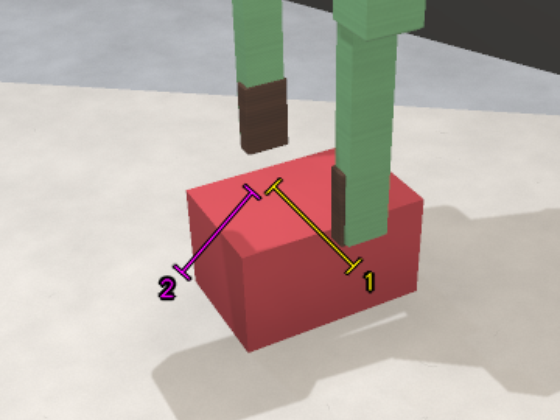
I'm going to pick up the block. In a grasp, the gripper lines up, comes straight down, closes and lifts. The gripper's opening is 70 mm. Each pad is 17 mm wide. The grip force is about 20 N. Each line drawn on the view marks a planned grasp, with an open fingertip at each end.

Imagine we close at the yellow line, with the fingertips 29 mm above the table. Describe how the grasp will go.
It's held firmly, and lifts cleanly.
